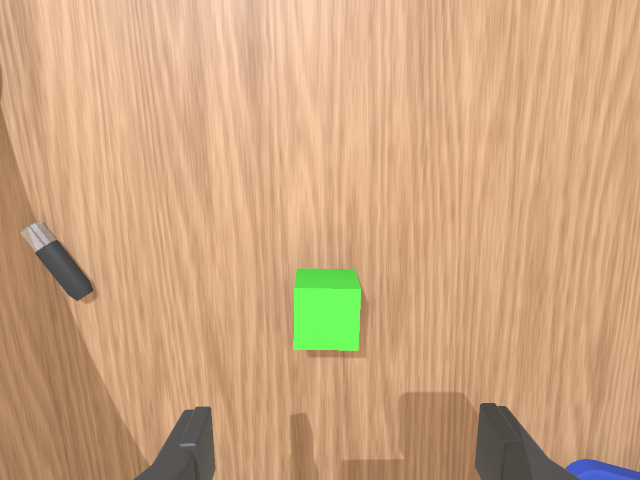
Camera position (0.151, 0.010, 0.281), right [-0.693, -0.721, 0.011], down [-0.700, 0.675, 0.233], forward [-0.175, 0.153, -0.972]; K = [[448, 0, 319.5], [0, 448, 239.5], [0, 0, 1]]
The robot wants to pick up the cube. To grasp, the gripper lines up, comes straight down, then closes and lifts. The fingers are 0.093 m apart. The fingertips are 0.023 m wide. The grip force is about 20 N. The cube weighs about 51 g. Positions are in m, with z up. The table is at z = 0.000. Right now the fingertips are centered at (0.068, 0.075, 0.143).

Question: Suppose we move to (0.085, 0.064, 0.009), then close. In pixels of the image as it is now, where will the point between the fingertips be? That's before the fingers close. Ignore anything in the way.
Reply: (326, 271)

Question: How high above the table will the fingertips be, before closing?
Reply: 0.009 m

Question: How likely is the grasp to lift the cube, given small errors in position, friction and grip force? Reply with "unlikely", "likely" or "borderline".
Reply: likely
